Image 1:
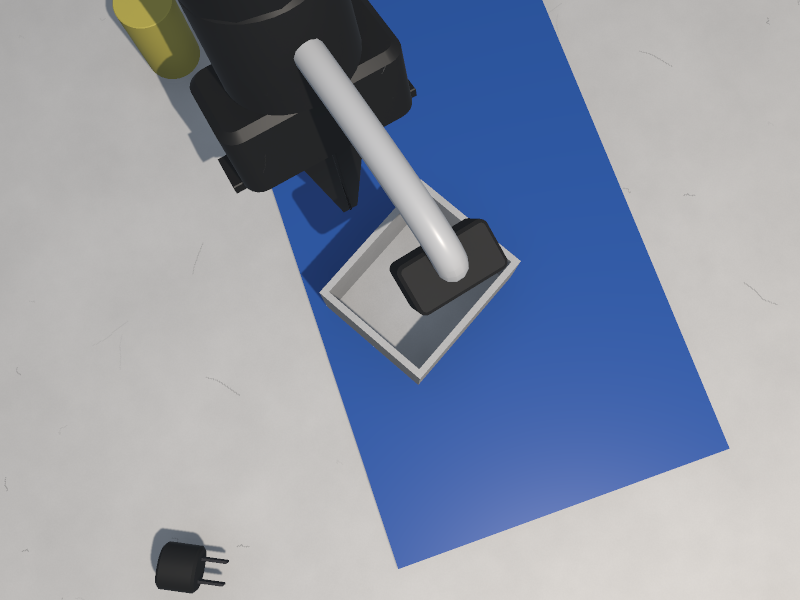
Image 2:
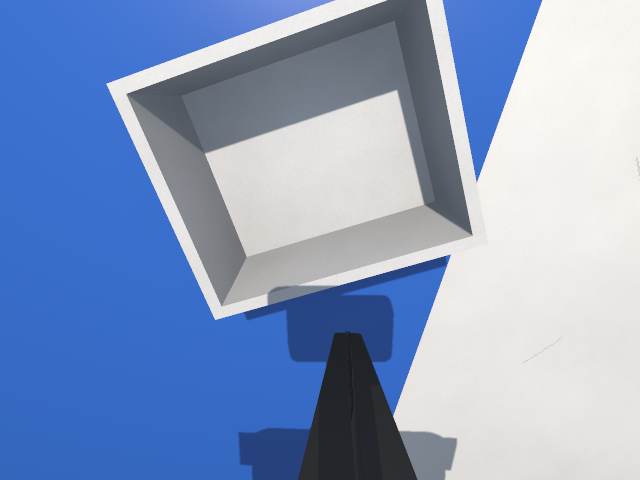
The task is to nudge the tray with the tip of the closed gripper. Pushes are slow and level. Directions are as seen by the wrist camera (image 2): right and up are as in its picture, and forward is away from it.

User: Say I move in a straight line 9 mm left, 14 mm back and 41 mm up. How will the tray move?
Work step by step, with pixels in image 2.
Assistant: The push goes from (347, 338) to (322, 222).
In image 2, it goes mostly up.
The center of mass is at (312, 155). Projected to the push's height, it's at (309, 165).
The push's line passes through the center of mass.
Pushing up, through the center of mass, slides it with almost no turn.
Answer: It slides along with almost no turn.
